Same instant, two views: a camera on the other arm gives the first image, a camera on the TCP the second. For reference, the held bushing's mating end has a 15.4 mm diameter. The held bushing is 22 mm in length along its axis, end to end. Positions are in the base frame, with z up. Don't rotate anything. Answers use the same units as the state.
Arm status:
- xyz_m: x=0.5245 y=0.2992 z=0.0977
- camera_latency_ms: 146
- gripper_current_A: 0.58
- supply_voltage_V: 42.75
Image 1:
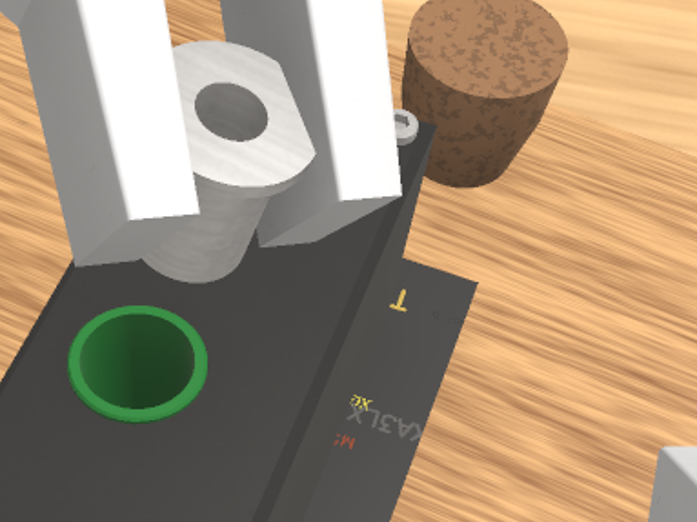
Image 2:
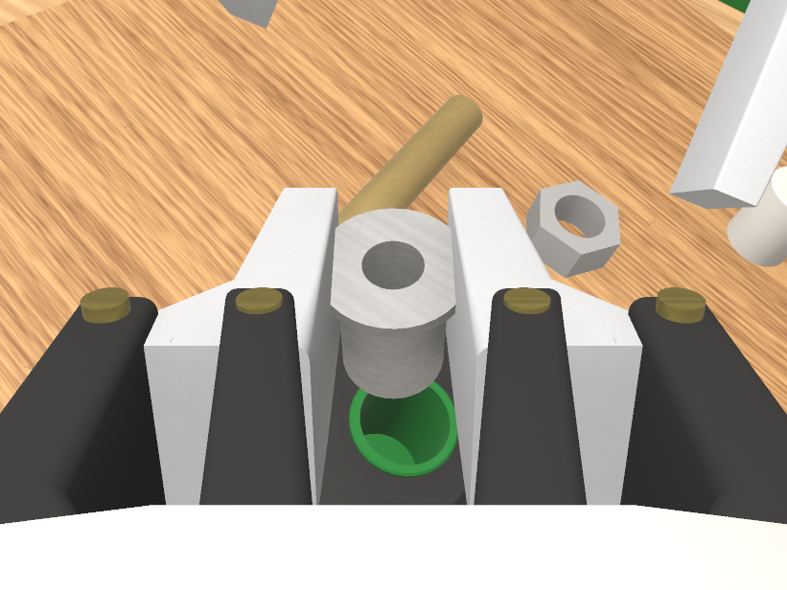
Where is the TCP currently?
x=0.5245 y=0.2992 z=0.0977
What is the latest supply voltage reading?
42.75 V
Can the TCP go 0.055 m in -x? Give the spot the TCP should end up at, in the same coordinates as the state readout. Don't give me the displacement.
x=0.4695 y=0.2992 z=0.0977
